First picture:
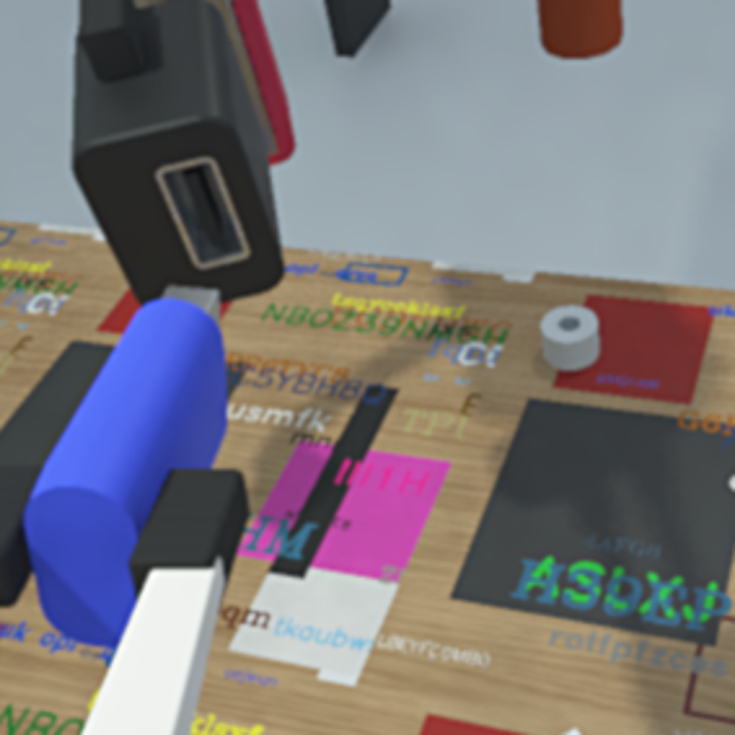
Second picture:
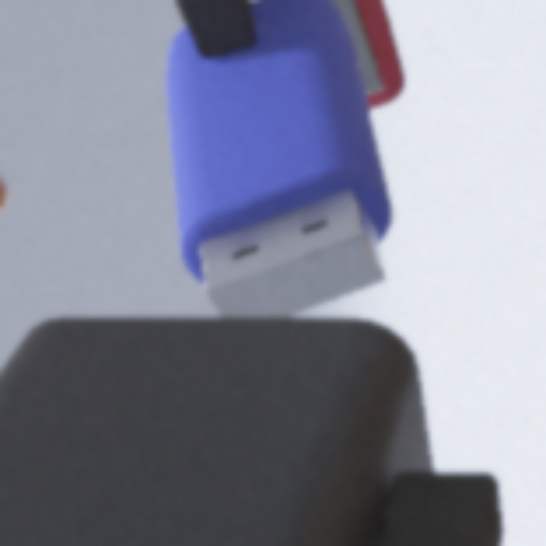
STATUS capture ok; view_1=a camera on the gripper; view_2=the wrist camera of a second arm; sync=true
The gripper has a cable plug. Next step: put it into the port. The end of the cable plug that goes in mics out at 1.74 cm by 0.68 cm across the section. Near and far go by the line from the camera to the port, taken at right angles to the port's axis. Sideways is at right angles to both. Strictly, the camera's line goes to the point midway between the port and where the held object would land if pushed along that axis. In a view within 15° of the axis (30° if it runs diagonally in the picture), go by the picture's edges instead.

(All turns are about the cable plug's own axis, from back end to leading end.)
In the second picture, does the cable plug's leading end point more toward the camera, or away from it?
Toward
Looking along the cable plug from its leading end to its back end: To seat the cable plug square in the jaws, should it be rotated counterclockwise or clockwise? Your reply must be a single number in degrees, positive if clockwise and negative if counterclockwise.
5
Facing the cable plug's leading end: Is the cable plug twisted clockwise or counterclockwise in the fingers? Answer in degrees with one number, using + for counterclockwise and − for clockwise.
5
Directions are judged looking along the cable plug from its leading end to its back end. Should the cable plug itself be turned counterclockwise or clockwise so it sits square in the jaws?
Clockwise
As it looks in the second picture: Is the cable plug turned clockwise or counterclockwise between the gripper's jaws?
Counterclockwise
